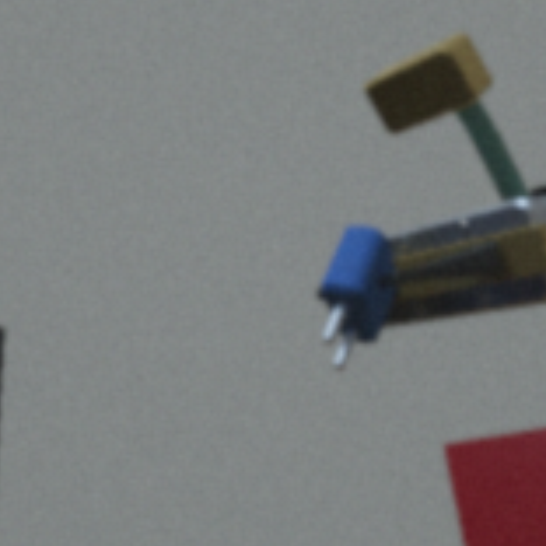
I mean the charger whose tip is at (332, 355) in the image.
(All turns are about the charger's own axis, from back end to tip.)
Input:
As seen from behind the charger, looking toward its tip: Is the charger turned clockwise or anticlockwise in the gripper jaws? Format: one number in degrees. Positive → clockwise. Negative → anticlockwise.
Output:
-32
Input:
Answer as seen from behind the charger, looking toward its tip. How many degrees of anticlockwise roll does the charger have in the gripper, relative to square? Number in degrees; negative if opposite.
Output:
32
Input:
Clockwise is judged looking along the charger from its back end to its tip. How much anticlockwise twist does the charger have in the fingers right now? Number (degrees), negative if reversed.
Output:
32
